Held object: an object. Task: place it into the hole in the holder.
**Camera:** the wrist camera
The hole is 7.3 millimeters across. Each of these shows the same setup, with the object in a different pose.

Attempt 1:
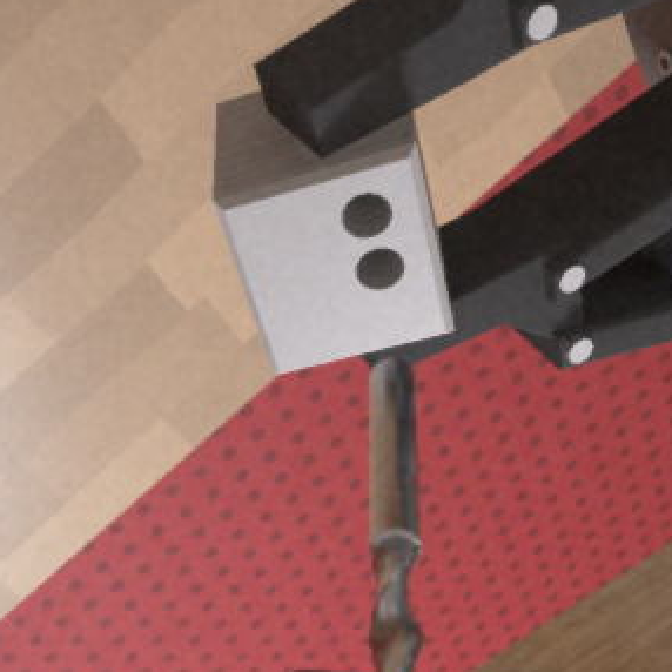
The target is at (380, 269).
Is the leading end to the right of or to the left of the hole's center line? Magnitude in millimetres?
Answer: 0.1 mm right
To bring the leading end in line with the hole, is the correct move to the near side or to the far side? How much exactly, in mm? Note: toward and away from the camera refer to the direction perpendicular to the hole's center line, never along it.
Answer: 0.1 mm to the far side
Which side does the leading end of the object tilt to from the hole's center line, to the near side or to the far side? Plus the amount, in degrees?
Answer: 5.9° to the far side

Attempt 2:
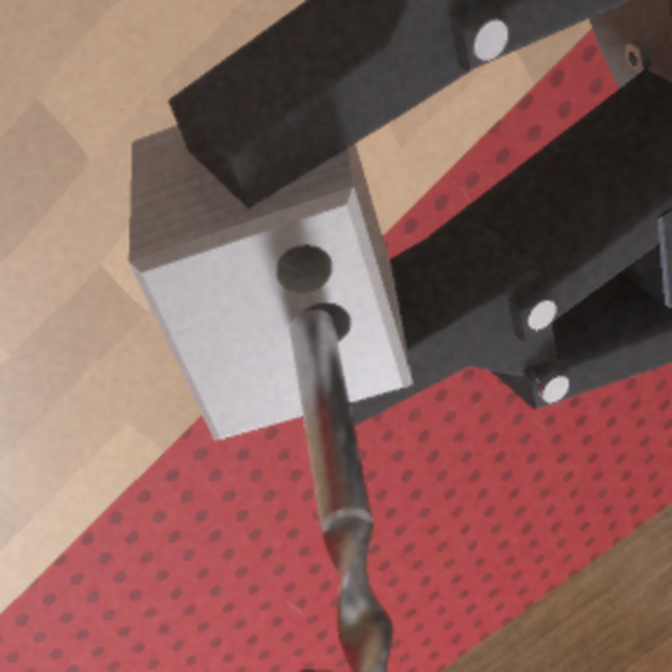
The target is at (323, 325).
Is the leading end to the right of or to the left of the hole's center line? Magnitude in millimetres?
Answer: 1.6 mm left
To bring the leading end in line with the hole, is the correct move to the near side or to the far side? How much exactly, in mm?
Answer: 0.5 mm to the far side
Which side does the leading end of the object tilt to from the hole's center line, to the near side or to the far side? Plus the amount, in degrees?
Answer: 0.4° to the near side

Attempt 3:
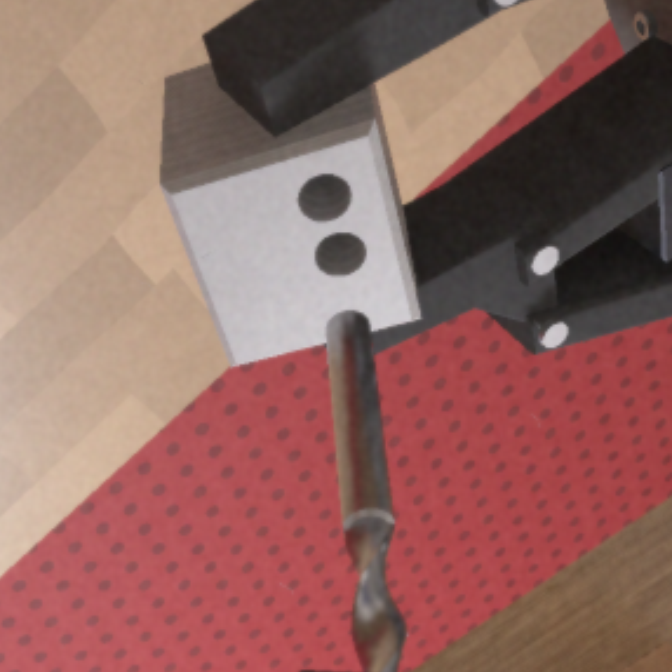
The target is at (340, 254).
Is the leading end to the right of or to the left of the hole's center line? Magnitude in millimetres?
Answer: 0.0 mm
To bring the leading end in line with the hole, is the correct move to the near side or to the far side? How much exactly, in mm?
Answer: 0.0 mm
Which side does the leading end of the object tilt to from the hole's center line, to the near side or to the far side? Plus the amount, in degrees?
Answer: 0.0°

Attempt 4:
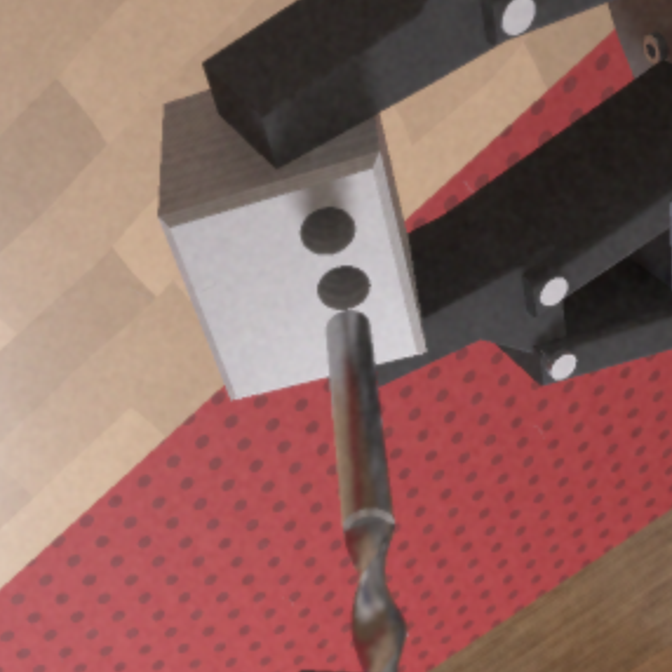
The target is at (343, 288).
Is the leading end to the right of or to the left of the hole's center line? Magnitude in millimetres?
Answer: 0.0 mm
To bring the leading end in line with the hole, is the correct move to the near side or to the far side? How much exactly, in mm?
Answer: 0.0 mm
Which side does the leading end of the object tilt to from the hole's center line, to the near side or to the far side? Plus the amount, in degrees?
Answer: 0.1° to the near side

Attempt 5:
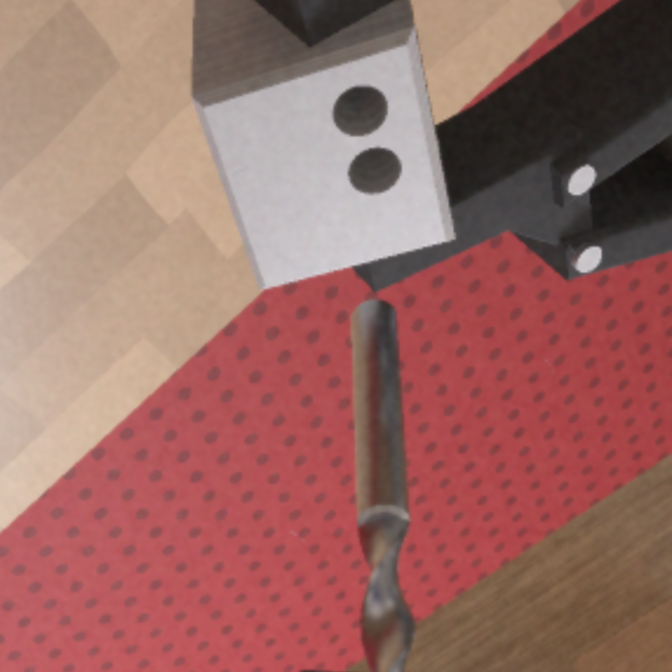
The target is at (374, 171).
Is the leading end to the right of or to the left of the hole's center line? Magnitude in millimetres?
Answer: 2.3 mm left
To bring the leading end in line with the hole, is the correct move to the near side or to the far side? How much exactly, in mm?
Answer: 6.4 mm to the near side
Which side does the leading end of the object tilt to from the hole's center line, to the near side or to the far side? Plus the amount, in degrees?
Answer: 0.8° to the far side

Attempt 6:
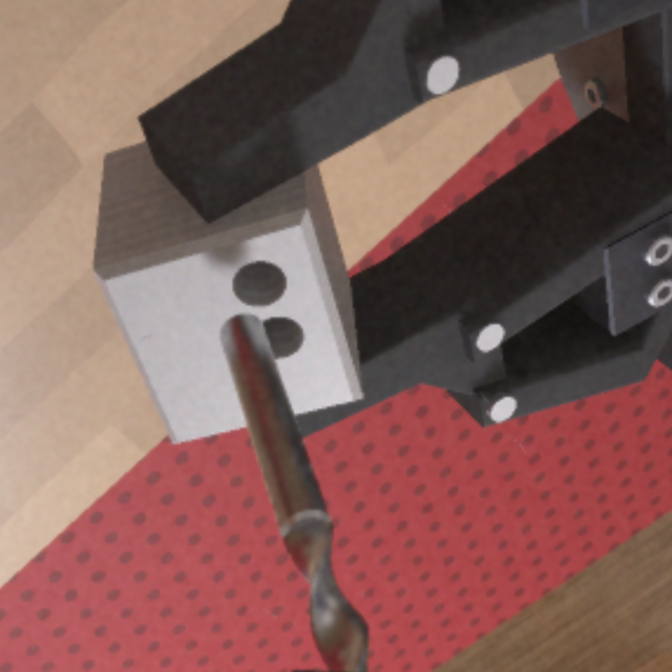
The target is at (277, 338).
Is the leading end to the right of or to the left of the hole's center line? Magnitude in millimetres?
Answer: 5.0 mm left
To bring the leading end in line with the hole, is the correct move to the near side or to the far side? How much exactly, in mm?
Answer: 6.6 mm to the far side
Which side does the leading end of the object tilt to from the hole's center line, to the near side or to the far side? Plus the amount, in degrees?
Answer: 1.1° to the near side
